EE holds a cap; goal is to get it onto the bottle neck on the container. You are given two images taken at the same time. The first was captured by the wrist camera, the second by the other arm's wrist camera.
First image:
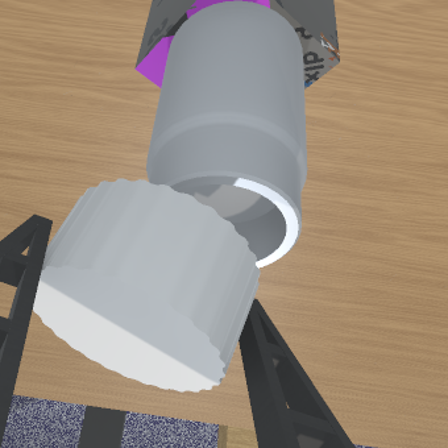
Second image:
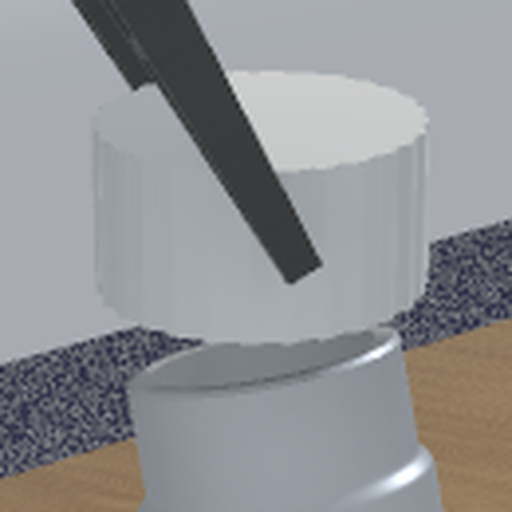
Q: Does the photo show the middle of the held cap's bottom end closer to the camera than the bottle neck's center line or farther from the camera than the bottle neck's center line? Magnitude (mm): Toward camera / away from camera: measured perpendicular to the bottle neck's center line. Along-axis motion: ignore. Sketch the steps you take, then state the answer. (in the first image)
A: The first image: leading end at (164,252), bottle neck at (220,229)
The second image: leading end at (262,279), bottle neck at (263,355)
Let g be the gap along the axis, d the offset away from the first image's camera, and s the offset to the right in the first image
s ≈ -13.2 mm
In the first image it looks 6.4 mm out along the axis: 0.78 g + 0.63 d + 0.04 s = 6.4
In the second image it looks 1.8 mm across the axis (right is positive): 0.86 d - 0.52 s = 1.8
Solving: g = 13.6 mm, d = -5.9 mm
=> Closer, 5.9 mm
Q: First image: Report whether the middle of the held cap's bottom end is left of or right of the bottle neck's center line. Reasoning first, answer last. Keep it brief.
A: Leading end at (164,252), bottle neck at (220,229)
Gap along the axis ≈ 13.6 mm
Pushed straight on, it lands at (170,209)
Its miss has a component of 51.6 px left
Scale that way ≈ 3.9 px/mm
Offset = 51.6 / 3.9 = 13.2 mm
=> Left
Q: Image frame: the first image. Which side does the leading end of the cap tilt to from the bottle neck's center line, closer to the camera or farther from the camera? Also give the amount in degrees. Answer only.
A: Closer, 1°
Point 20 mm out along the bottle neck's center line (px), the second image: (240,223)
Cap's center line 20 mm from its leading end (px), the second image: (261,145)
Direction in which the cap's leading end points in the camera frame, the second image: [-0.01, 0.97, 0.24]
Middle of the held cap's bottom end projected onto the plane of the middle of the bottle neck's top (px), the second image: (278,372)
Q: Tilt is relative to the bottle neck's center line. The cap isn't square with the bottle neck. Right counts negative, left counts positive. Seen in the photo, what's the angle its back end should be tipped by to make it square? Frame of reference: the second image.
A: 9°
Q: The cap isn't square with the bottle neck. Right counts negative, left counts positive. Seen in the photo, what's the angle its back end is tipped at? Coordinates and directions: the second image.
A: -9°
